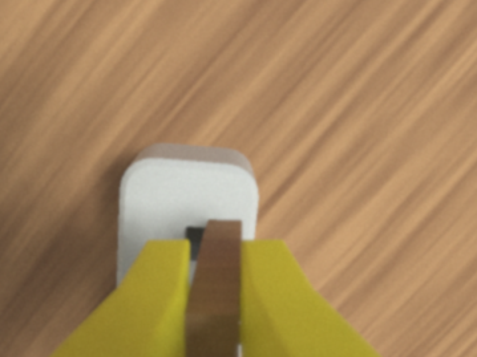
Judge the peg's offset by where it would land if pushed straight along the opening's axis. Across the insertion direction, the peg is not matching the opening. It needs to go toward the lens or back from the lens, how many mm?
Back from the lens, 2.7 mm.
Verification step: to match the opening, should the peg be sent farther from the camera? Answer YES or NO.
YES
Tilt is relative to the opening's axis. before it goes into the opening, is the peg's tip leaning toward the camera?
no
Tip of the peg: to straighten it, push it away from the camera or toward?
Toward
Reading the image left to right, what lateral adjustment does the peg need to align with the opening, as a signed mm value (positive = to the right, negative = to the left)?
-5.8 mm
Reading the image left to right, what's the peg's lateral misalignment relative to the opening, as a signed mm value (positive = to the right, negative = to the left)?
+5.8 mm
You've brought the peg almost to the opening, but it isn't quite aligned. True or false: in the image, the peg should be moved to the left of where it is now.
True
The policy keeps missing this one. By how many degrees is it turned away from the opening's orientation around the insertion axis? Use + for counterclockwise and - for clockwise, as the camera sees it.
5.0°
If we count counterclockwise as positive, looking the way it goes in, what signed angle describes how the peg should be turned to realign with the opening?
-5.0°
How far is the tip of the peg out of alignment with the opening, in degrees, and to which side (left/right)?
2.6 degrees, right
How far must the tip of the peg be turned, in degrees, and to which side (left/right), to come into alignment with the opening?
2.6 degrees, left
